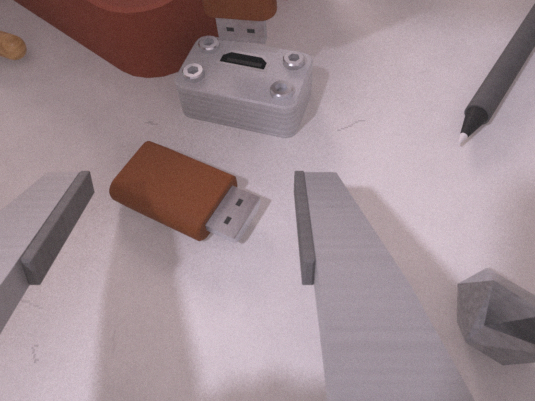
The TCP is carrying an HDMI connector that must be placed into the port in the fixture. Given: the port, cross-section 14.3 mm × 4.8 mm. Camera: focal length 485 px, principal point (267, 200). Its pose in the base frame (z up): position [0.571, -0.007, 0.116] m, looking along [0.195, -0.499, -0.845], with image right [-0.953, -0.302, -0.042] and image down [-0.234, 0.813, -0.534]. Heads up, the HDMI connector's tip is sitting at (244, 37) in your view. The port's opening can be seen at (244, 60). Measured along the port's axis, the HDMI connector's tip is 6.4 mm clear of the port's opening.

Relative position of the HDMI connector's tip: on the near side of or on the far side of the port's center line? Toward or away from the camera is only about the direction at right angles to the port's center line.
Far side
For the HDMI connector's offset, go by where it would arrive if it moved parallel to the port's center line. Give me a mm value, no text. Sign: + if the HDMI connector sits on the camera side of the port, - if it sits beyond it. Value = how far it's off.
-2.3
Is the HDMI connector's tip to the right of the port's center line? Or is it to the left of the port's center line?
Right
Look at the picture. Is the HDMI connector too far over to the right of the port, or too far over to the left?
right
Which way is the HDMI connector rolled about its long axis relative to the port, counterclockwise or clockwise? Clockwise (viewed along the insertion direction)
Counterclockwise
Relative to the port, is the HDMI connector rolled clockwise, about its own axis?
No
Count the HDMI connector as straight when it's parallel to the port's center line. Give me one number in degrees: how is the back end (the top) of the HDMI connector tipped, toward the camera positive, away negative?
-3°
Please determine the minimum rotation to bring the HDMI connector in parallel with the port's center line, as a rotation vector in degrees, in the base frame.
[-2, -2, 0]
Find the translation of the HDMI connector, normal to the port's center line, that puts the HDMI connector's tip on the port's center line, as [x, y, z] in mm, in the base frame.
[-0.2, 2.4, 0.0]
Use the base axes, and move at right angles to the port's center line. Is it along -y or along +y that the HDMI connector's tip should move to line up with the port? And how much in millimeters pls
+y, 2.4 mm
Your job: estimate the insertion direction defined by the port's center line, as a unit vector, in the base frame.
[0.00, 0.00, -1.00]
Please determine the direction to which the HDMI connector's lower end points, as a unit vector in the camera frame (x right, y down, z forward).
[0.07, 0.57, 0.82]
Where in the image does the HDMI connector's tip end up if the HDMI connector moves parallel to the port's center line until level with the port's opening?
(245, 54)
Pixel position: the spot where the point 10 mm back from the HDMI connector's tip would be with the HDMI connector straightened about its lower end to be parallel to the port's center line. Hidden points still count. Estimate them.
(241, 8)
